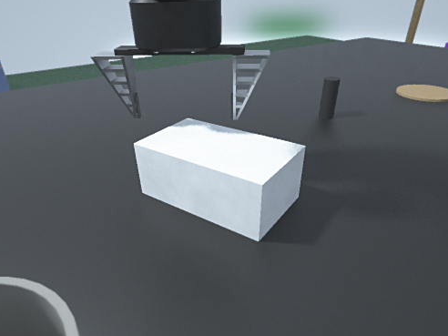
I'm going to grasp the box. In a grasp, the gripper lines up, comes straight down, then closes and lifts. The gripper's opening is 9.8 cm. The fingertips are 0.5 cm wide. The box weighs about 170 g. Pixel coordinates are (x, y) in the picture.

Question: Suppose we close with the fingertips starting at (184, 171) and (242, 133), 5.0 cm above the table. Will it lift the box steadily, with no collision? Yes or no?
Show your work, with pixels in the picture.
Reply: Way in: clear.
The fingers overlap it by 0.7 cm from their tips.
Width at the pads: 8.2 cm
Once gripped, the pads press on it head-on.
Weight: about 170 g
Center of mass: (218, 170), 0.1 cm horizontally from the middle of where it's gripped
The pads can hold that.
Answer: Yes
